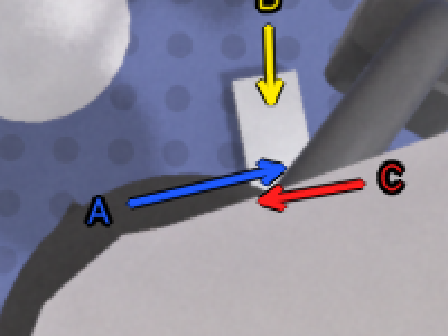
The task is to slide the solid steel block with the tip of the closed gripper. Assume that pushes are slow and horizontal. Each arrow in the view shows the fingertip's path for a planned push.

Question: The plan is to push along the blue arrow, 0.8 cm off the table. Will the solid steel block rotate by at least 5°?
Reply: Yes.
